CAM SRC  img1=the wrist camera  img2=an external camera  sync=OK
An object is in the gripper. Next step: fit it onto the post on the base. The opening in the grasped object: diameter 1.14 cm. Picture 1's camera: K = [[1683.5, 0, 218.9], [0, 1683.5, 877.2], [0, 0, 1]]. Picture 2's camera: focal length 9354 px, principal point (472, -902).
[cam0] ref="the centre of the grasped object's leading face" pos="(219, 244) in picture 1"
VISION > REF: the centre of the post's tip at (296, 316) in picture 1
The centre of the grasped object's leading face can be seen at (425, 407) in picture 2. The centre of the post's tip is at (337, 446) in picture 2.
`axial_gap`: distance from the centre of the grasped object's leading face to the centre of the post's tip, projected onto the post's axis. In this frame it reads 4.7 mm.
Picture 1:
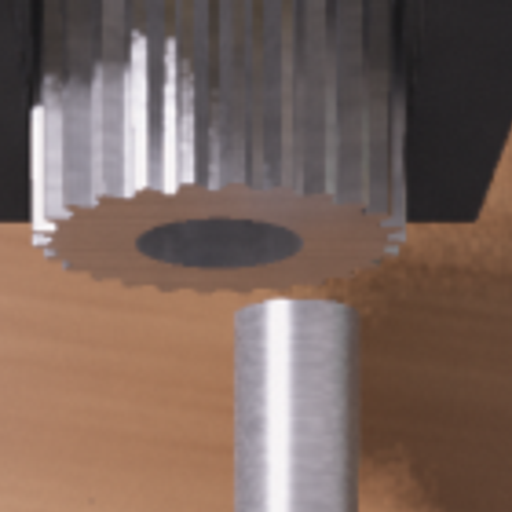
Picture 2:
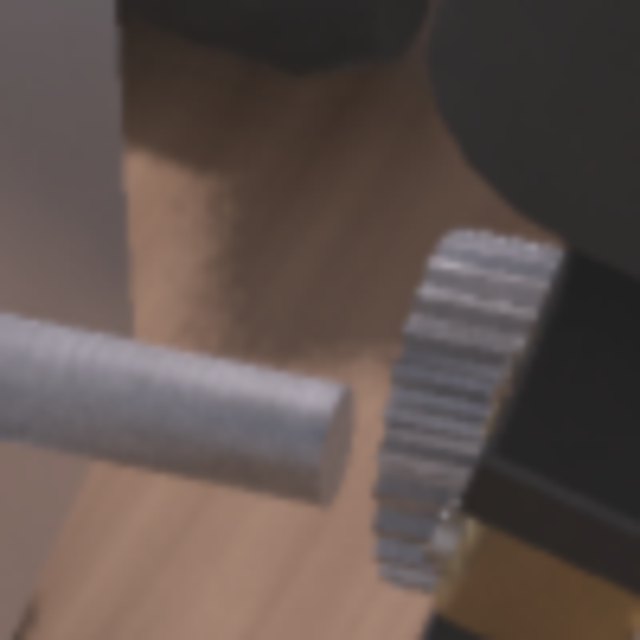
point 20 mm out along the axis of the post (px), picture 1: (297, 10)
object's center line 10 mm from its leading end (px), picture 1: (219, 91)
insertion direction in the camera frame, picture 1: [0.00, 1.00, 0.08]
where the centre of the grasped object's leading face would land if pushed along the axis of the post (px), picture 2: (360, 394)
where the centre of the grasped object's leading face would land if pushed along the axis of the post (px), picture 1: (219, 316)
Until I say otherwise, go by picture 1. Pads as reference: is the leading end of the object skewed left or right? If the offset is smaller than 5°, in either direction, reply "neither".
neither
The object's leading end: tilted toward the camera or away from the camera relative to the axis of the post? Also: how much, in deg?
0.0°
